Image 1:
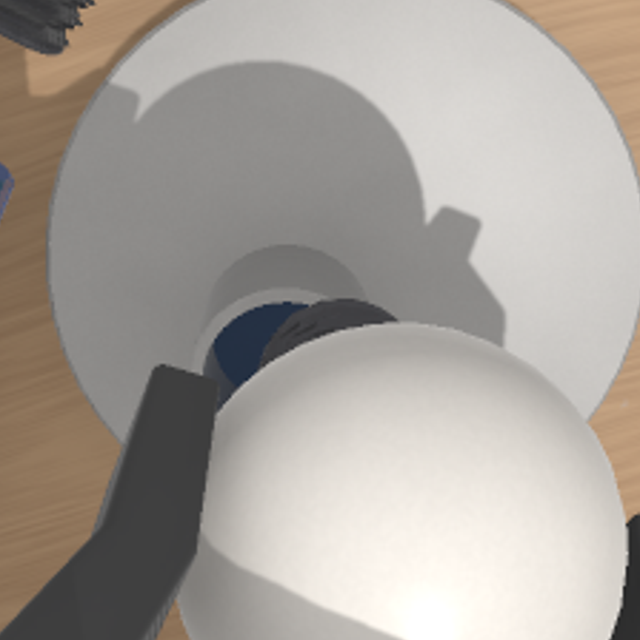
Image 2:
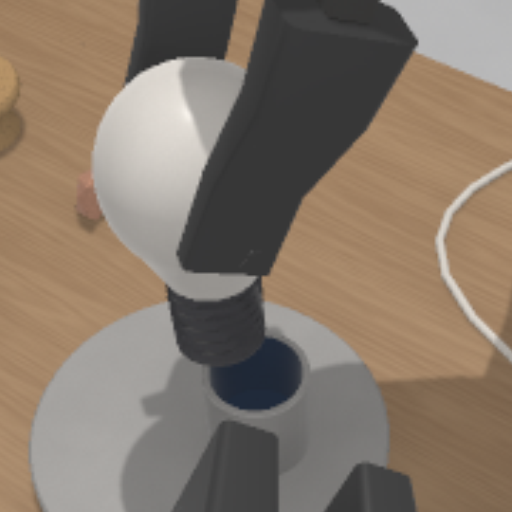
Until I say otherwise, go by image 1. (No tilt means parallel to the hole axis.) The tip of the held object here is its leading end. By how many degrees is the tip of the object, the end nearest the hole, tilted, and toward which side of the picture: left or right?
5° to the left

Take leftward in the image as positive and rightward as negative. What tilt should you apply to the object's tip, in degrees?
-5°

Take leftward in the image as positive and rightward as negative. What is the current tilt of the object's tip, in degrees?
5°

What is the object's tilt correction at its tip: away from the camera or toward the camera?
The tip needs 2° away from the camera.

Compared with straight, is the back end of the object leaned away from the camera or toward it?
Away from the camera

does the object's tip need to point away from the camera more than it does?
yes

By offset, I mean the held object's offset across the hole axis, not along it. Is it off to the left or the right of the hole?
right

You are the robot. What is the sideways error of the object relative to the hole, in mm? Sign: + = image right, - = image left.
+8.6 mm

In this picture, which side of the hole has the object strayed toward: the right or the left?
It has strayed toward the right.

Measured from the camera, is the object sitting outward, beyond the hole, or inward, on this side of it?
Inward

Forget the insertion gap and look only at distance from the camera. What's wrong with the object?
Too close to the camera.

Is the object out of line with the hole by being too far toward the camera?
Yes
